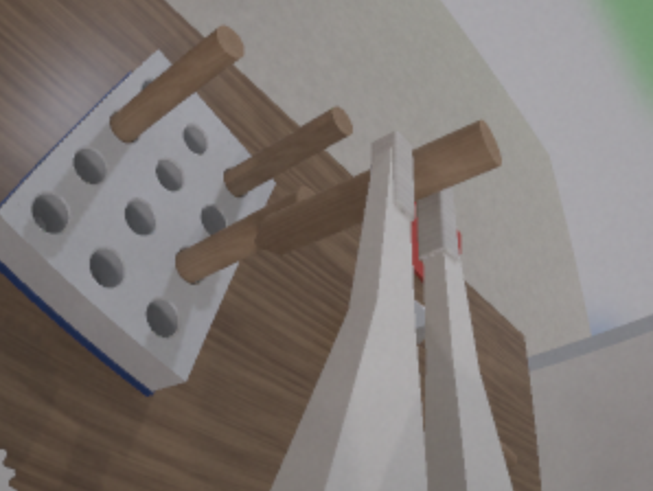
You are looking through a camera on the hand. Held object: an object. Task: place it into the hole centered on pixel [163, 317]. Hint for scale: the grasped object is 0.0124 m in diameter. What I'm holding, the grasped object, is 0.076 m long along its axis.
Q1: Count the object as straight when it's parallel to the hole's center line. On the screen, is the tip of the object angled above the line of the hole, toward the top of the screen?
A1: Yes
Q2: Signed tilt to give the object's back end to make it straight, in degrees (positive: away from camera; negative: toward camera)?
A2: -2°
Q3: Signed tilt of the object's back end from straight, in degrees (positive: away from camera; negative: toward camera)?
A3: +2°
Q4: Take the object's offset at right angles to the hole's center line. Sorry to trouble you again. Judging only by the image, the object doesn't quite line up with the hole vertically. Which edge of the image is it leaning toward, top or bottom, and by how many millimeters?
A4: Top, 9 mm
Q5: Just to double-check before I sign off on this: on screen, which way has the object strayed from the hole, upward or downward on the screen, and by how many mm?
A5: Upward, 9 mm
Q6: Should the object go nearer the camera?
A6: Yes
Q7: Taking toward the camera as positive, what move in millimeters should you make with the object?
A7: 9 mm
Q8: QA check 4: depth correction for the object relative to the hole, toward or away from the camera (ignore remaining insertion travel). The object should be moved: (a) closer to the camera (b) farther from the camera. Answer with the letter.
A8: a
